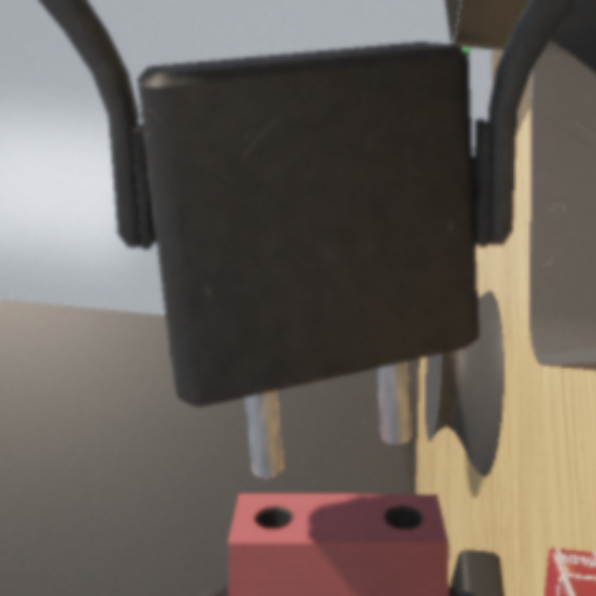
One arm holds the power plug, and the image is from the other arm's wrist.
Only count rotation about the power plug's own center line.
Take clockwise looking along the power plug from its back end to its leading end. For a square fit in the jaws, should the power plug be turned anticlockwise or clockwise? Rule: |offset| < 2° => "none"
clockwise

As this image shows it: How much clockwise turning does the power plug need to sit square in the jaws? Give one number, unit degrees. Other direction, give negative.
18

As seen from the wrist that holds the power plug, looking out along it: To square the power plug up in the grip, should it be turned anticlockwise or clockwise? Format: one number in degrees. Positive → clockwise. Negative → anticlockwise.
18

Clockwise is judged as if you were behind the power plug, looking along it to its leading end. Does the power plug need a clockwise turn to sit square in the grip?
yes

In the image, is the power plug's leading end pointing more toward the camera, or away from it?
away
